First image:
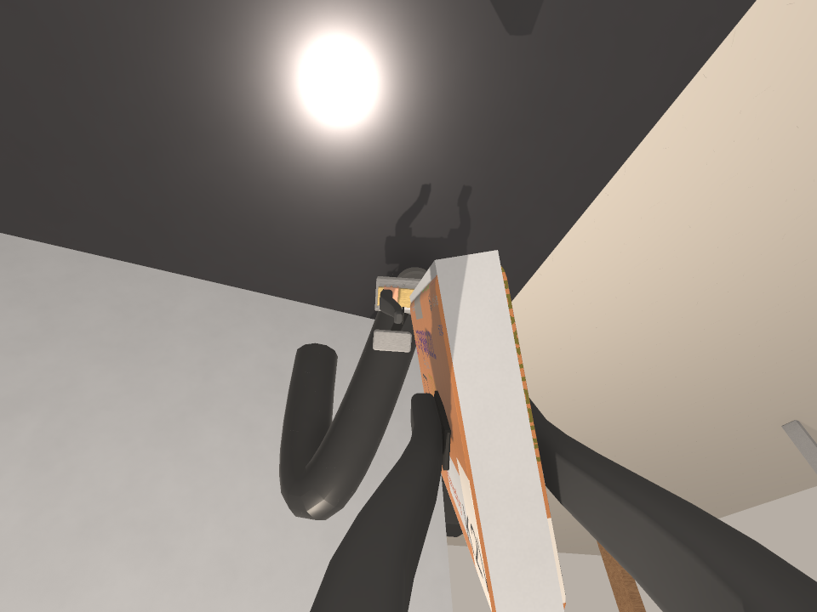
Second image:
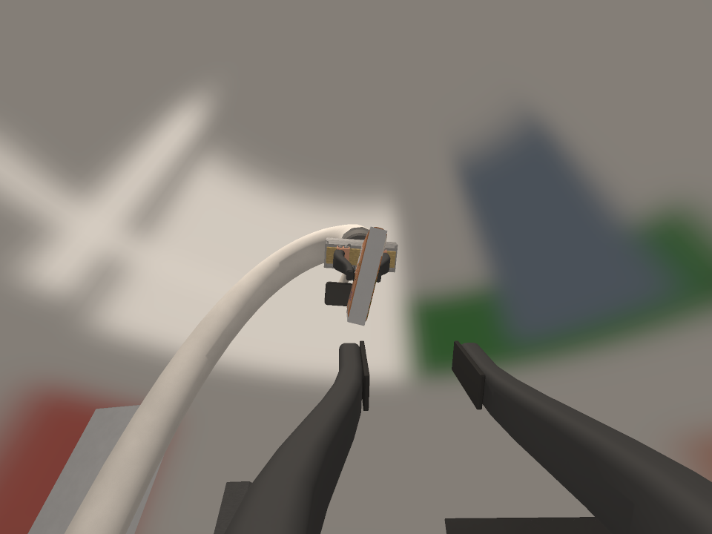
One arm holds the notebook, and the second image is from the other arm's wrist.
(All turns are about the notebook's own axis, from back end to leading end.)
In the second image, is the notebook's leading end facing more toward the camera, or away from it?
Toward
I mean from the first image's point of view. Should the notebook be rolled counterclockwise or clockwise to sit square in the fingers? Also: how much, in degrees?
10° clockwise
